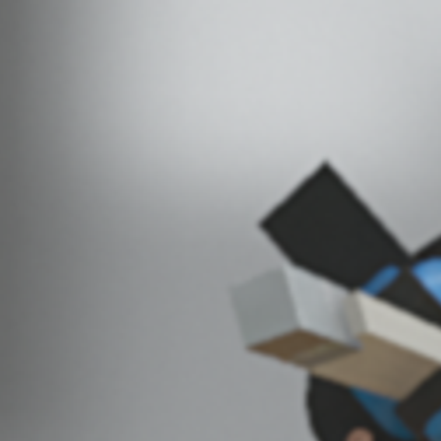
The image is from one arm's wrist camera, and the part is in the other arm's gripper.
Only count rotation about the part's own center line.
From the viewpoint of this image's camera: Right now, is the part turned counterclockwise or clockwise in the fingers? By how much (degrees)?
clockwise, 25.8 deg
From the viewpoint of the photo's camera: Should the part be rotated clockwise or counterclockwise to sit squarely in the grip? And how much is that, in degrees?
counterclockwise, 25.8 deg
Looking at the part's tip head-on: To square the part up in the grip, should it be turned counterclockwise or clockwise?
counterclockwise
